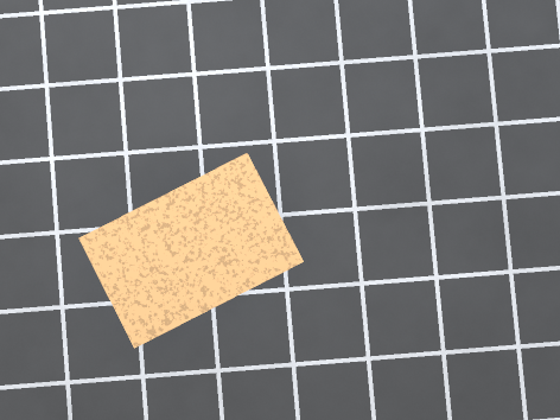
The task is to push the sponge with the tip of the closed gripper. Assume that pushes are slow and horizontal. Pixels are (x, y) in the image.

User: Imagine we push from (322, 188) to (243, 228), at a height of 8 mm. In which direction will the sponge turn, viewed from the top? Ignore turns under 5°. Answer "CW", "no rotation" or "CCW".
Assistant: no rotation

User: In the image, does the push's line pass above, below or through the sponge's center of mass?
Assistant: Through it

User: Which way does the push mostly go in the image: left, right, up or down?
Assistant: left
